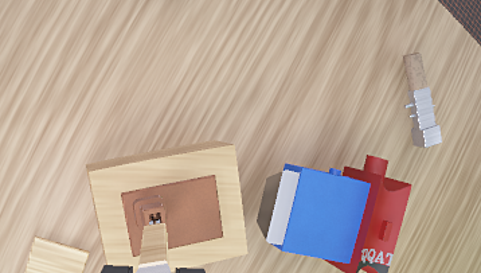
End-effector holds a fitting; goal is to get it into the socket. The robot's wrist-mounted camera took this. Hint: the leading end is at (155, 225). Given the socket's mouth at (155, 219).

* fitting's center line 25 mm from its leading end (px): (155, 243)
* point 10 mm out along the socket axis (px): (160, 224)
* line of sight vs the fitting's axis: 13.6 degrees
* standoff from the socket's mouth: 5.6 mm
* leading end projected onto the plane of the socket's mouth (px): (152, 222)

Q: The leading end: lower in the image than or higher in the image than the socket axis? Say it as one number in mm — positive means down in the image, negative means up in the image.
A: 1.3

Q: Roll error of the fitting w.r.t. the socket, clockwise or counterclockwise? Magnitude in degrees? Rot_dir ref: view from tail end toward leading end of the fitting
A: Can't tell exactly from this view: probably between 13.0 degrees clockwise and 19.0 degrees counterclockwise. A closer look or another angle would help.

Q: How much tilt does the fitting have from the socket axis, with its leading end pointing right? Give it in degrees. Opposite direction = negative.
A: 11.2

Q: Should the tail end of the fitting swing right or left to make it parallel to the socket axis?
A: right
